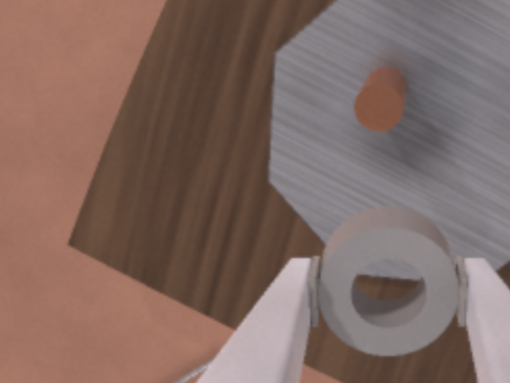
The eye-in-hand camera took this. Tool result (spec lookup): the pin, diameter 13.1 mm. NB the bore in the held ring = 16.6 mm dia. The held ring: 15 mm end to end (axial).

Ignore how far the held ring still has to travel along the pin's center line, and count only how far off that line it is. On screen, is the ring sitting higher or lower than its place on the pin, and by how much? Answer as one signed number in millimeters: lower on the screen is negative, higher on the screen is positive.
-31.7 mm
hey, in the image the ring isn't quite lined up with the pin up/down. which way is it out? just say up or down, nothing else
down
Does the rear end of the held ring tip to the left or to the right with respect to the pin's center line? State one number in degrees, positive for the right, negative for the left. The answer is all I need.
+4
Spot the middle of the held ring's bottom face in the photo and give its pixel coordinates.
(387, 268)
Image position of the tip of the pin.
(378, 107)
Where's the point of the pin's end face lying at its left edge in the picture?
(354, 107)
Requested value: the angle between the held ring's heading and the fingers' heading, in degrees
1°
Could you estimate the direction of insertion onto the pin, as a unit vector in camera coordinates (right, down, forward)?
[0.05, -0.35, 0.93]
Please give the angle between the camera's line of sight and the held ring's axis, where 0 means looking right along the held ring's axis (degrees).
23°
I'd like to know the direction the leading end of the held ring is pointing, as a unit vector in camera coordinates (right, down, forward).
[-0.02, -0.39, 0.92]
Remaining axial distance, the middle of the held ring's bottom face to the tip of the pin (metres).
Unclear when looking along the axis: about 0.0280 to 0.0520 m. A look from the side would settle it.
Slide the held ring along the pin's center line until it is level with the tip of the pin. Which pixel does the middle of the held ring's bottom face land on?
(393, 221)
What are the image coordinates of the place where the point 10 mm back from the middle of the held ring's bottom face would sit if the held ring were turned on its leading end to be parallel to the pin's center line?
(385, 283)
